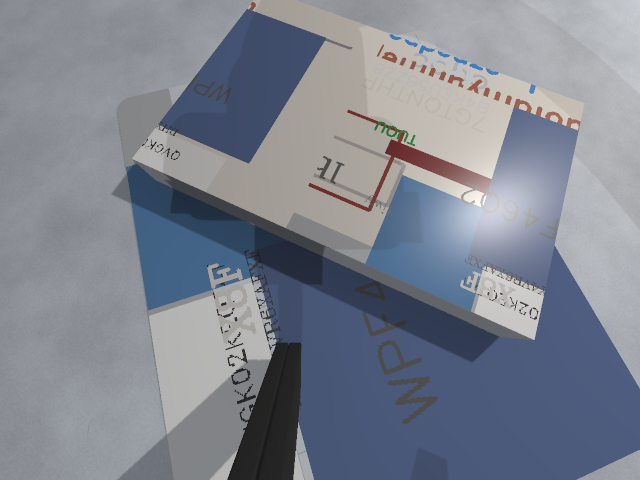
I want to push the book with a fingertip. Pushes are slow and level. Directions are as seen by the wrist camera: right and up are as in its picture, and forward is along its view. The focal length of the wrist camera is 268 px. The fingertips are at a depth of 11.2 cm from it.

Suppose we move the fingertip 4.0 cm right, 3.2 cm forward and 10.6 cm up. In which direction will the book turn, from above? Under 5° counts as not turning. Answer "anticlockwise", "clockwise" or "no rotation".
no rotation

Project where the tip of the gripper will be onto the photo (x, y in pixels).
[370, 142]
